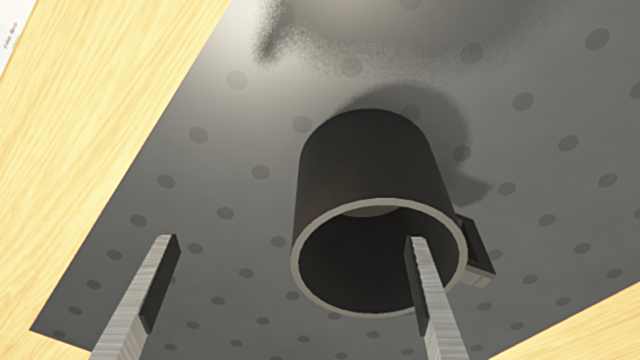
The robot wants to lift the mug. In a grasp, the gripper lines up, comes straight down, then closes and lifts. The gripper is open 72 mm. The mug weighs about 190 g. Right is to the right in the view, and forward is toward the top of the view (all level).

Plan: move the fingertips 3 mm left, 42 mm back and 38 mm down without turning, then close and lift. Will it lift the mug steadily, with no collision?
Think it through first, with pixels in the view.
Open fingertips: (216, 247) and (374, 248)
Their height above the table: 69 mm
Way in: clear.
The fingers overlap it by 7 mm from their tips.
Width at the pads: 4 mm
Once gripped, the pads press on it about 5° from head-on.
Weight: about 190 g
Center of mass: (379, 205), 43 mm horizontally from the middle of where it's gripped
The pads can hold that.
Answer: Yes.

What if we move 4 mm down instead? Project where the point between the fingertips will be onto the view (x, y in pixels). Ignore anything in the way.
(292, 234)

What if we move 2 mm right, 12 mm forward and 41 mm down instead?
(302, 144)

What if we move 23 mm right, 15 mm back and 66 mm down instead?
(351, 164)

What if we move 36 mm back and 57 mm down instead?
(302, 209)
